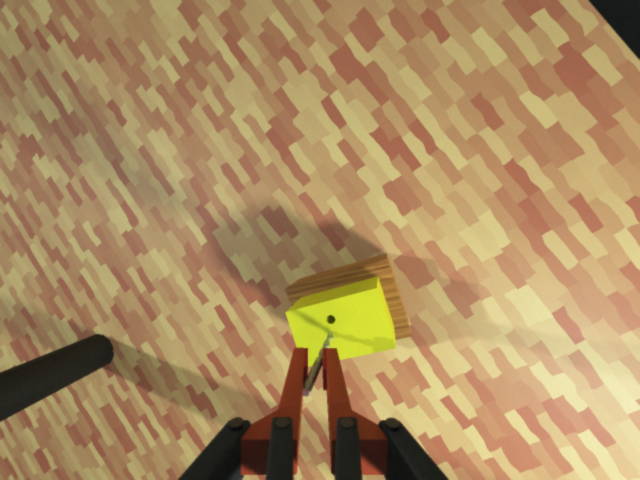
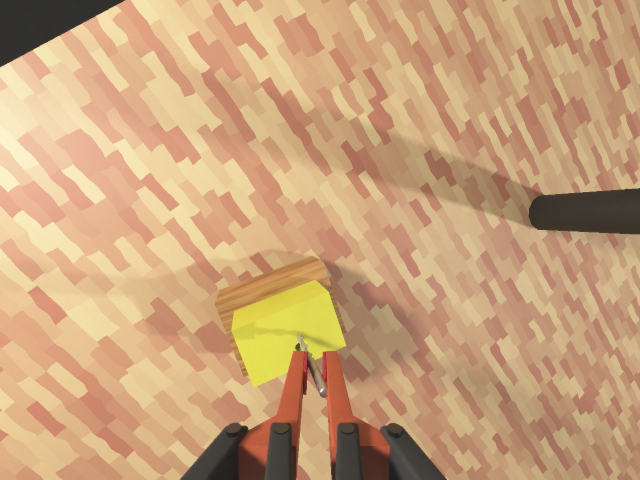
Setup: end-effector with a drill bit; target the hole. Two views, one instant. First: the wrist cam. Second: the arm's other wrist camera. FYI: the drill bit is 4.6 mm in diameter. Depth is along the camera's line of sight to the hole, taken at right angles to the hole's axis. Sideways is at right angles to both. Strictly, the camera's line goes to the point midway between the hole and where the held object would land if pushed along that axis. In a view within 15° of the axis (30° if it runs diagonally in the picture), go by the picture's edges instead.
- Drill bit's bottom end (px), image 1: [331, 334]
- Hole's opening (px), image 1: [330, 319]
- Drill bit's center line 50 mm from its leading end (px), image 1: [312, 375]
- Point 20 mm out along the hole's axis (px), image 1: [324, 331]
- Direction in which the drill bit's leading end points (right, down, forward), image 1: [0.22, -0.07, 0.97]
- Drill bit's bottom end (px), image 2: [298, 334]
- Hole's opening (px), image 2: [299, 347]
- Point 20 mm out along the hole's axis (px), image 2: [305, 362]
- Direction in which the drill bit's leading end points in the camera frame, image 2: [-0.25, -0.08, 0.97]
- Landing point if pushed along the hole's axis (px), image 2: [298, 333]
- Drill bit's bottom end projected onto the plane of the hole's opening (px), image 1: [332, 333]

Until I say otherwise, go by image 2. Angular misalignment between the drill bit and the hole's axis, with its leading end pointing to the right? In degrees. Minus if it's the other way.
0

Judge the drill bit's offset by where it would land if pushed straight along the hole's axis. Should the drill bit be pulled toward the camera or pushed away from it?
pushed

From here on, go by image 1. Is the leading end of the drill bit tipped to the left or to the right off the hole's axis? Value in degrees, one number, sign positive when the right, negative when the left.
0
